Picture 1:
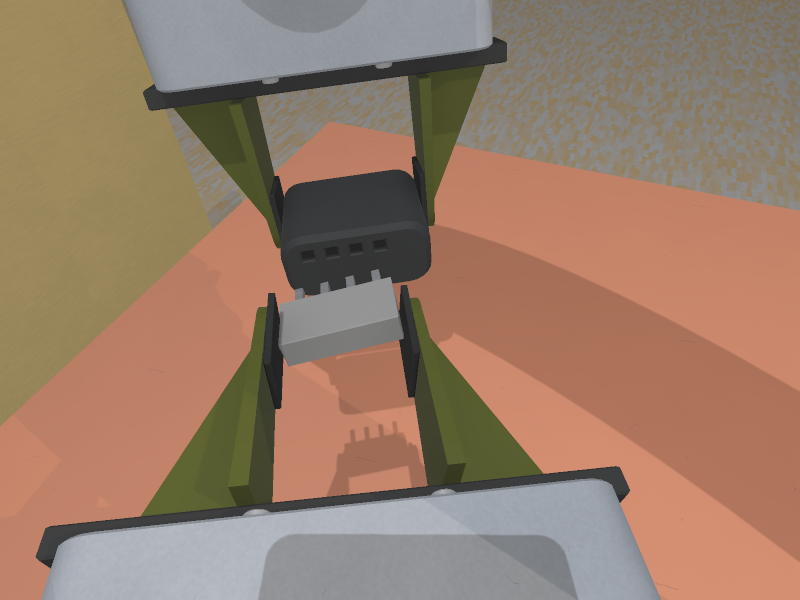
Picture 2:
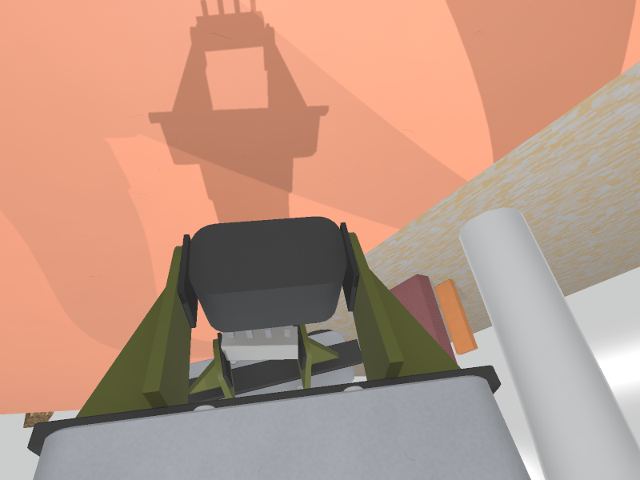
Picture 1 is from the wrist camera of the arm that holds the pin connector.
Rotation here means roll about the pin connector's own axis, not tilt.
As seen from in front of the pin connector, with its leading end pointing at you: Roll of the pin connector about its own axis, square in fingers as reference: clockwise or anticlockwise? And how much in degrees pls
13.0 degrees clockwise
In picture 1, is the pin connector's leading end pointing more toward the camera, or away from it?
away
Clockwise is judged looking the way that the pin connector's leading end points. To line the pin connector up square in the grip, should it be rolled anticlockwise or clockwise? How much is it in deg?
13.0 degrees clockwise
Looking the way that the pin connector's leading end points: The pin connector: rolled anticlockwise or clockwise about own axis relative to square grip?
anticlockwise
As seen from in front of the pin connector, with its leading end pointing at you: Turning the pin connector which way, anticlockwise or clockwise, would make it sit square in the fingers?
anticlockwise
